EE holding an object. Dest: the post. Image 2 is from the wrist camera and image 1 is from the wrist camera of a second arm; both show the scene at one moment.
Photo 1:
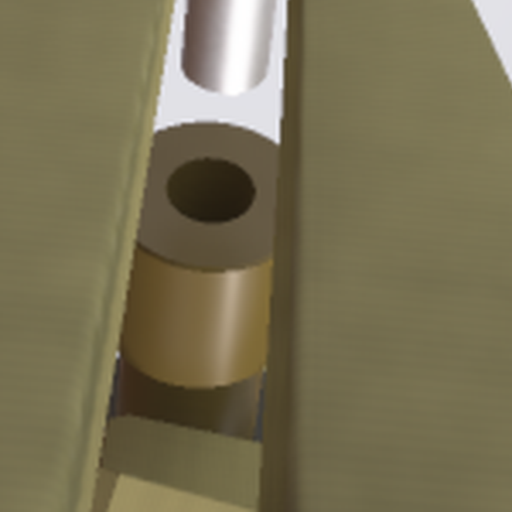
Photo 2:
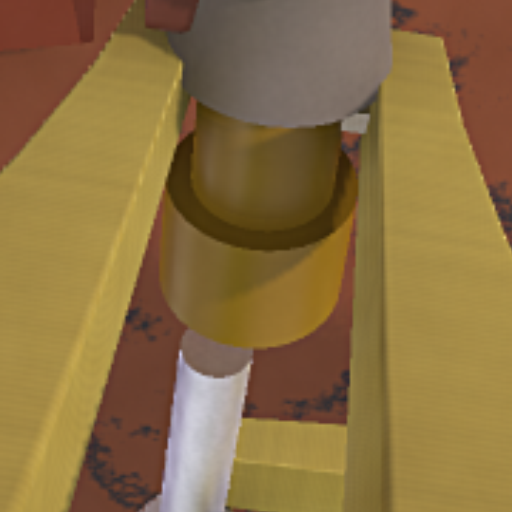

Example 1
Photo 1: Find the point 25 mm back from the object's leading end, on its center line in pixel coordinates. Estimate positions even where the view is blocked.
[188, 394]
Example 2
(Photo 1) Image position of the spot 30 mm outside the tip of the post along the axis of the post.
[195, 328]
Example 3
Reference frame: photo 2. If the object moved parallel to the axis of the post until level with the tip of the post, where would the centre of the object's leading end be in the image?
[237, 350]
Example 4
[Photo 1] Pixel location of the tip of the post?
[224, 65]
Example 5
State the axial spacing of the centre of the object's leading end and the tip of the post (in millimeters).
11.6 mm
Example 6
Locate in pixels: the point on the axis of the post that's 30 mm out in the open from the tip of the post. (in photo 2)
[249, 134]
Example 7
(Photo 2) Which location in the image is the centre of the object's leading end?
[250, 275]
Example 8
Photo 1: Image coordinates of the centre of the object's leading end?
[211, 189]
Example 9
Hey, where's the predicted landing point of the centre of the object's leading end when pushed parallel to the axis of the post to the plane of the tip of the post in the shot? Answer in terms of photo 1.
[223, 81]
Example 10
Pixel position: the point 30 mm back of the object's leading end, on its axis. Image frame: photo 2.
[280, 37]
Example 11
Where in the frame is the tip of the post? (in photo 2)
[217, 347]
